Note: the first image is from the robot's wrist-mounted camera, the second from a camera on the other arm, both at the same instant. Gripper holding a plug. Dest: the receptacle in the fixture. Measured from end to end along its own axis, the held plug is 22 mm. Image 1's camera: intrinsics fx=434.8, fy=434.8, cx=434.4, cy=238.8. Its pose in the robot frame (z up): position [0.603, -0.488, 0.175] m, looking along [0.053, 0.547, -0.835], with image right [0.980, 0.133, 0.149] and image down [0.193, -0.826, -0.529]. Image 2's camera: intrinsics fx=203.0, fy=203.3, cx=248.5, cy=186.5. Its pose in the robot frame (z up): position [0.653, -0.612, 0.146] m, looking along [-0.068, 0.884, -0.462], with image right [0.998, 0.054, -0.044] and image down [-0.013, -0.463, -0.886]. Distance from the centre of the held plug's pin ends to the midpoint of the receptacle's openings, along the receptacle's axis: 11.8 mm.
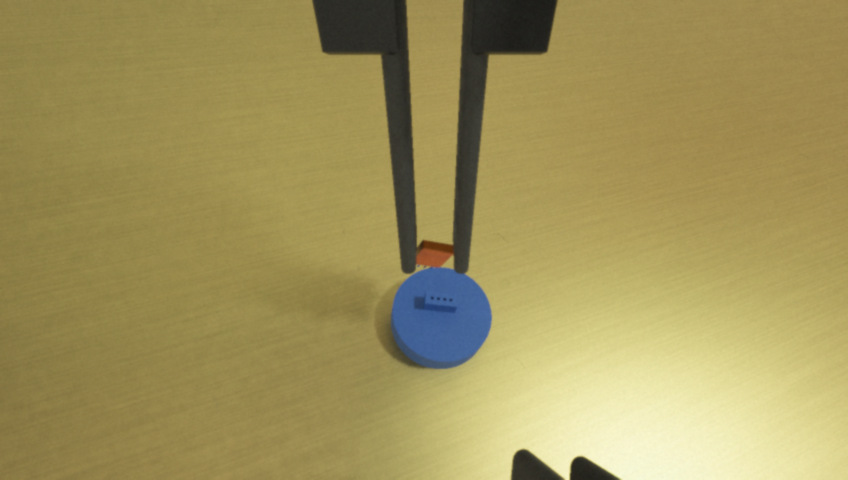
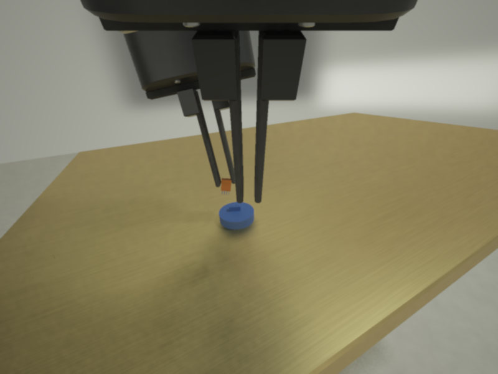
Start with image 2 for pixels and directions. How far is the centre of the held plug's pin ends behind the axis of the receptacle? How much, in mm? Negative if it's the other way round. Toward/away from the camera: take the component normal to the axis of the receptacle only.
8

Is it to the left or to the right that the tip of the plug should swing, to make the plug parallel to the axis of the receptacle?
right

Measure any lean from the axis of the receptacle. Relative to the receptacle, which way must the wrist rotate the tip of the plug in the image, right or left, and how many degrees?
Right, 9 degrees

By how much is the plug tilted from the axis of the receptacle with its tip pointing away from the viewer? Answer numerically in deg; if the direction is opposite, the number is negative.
10

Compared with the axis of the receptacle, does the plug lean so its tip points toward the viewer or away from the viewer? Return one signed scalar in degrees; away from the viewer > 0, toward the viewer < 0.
10

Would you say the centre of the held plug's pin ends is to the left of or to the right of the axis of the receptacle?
left

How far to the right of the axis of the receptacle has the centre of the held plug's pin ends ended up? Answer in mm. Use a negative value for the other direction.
-10

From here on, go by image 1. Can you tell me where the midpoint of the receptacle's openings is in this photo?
x=441, y=298

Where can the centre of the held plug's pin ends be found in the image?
x=420, y=266

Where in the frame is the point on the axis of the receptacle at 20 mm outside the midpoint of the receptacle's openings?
x=450, y=276

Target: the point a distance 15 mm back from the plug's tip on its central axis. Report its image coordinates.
x=432, y=253

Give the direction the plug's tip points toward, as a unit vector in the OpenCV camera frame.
[-0.30, 0.36, 0.88]

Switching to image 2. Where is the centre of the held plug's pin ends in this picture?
x=225, y=194

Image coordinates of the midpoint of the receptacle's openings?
x=234, y=205

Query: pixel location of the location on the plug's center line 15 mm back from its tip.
x=226, y=184

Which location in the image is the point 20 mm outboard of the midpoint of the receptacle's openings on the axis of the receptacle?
x=233, y=190

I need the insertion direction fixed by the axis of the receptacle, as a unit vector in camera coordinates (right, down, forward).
[0.04, 0.89, 0.46]

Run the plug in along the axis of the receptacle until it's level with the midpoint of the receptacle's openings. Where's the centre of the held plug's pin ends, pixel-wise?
x=226, y=202

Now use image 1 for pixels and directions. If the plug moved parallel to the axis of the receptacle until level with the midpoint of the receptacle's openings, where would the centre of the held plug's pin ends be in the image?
x=417, y=280

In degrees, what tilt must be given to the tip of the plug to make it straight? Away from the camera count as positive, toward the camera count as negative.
-7°
